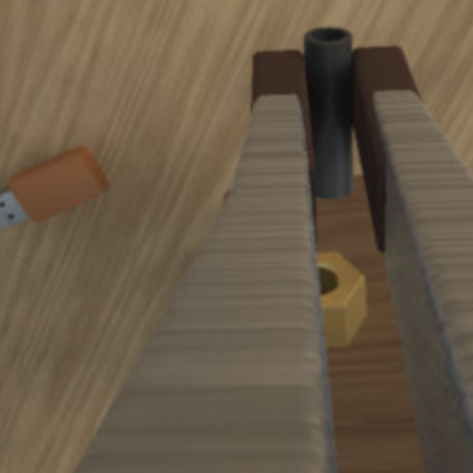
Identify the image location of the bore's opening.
(316, 278)

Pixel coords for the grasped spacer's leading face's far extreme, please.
(328, 175)

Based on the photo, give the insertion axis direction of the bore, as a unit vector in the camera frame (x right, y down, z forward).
[0.11, 0.92, 0.38]

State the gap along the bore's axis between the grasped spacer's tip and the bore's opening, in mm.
24.2

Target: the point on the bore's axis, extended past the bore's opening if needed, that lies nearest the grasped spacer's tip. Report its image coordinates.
(307, 176)

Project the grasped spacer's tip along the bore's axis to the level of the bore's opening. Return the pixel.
(338, 290)

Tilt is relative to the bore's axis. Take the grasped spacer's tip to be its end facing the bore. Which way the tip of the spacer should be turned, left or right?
It should be turned to the right.

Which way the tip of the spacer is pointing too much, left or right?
It points too much to the left.

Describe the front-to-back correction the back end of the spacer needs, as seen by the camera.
Leaning toward the camera

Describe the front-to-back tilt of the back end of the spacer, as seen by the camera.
Leaning away from the camera

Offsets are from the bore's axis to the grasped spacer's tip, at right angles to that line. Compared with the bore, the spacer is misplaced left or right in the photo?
Right

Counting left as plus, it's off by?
-4.1 mm

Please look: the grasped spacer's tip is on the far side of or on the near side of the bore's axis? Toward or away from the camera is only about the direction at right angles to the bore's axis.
near side

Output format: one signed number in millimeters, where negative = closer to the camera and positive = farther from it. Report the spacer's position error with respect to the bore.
-4.0
